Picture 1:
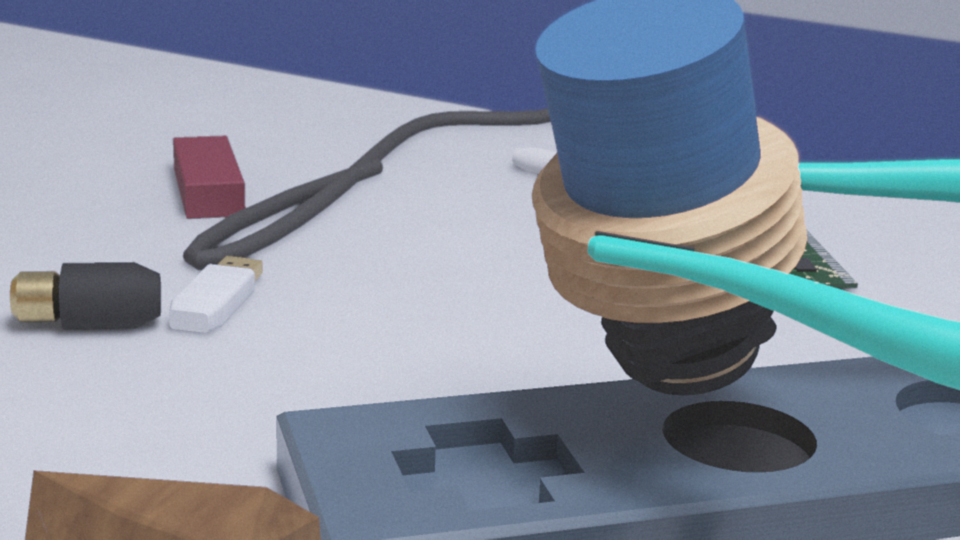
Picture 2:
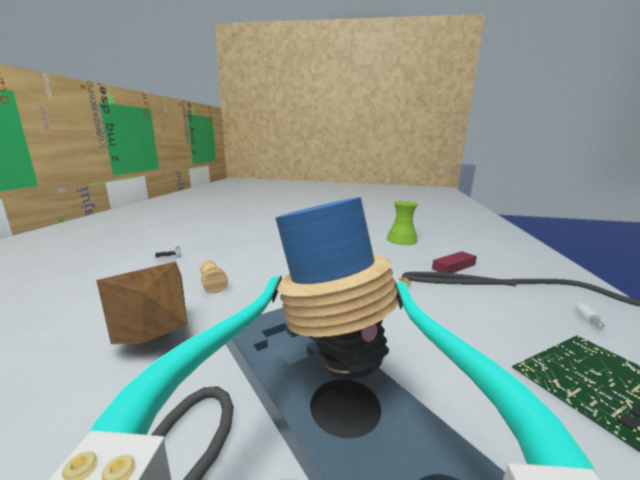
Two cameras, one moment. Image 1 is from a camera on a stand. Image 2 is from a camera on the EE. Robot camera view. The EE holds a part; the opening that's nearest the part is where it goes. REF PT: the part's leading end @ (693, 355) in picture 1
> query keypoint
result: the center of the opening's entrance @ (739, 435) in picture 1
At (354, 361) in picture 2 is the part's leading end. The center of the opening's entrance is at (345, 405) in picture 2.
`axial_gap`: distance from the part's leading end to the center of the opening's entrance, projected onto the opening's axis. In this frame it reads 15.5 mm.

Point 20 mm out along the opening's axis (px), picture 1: (747, 356)
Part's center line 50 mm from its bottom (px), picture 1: (662, 171)
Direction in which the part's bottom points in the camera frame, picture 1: [0.21, 0.83, 0.52]
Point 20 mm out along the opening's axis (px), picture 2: (347, 373)
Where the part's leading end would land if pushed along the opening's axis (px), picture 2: (353, 385)
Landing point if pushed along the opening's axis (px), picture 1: (687, 415)
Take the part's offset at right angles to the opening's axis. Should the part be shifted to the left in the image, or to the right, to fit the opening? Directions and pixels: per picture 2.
It should be shifted to the left.
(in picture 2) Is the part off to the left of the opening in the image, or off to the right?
It's off to the right.
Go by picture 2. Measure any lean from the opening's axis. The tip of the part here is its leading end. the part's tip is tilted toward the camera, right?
yes
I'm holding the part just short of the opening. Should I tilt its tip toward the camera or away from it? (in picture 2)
Away from the camera.
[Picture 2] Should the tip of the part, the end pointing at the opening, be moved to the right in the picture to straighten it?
No
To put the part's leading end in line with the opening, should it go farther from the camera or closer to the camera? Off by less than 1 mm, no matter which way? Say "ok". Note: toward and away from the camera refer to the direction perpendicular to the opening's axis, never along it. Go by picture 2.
Closer
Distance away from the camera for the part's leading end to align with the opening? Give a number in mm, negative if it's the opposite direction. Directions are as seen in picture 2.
-14
